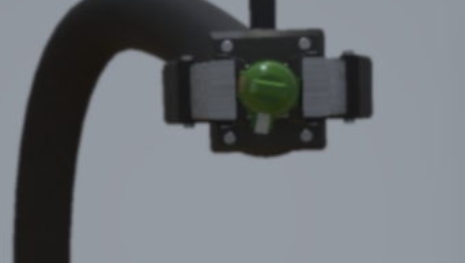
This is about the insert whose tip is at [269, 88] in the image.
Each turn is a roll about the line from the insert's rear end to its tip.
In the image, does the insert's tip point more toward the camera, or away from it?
toward

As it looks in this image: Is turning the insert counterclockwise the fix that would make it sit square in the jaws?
yes

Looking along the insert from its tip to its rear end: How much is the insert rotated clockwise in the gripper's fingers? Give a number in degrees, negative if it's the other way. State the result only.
+11
